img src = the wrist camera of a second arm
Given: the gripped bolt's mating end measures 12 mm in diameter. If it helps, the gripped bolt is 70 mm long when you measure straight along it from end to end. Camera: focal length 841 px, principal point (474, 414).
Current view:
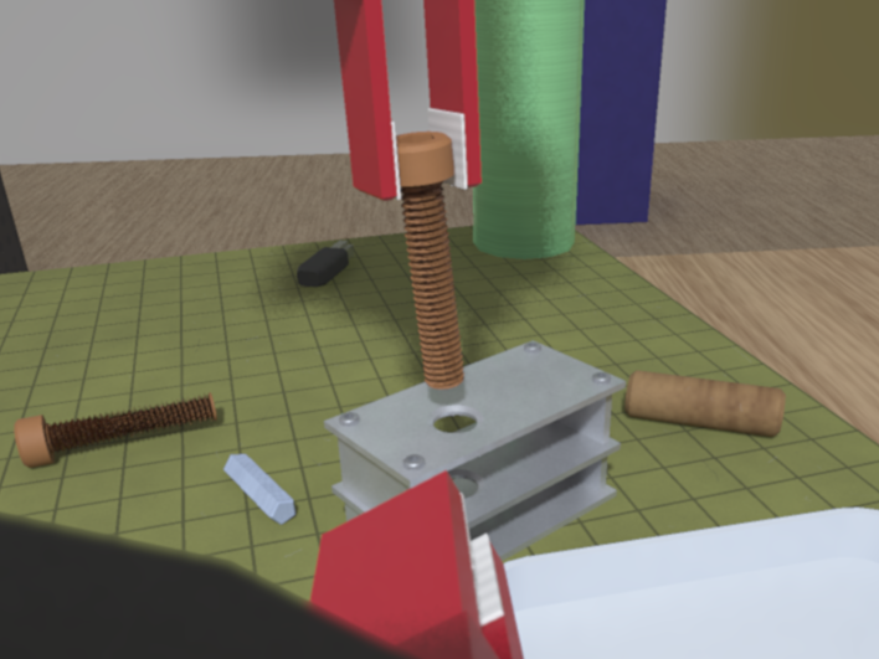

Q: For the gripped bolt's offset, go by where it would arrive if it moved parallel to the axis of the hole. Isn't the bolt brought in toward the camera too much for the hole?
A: No
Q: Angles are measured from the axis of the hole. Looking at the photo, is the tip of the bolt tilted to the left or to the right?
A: To the right.
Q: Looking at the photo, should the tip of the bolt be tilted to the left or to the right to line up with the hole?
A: To the left.
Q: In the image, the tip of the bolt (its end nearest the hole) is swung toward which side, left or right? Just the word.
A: right
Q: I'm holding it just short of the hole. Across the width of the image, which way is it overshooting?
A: To the left.
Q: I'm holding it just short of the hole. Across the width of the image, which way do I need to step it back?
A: To the right.
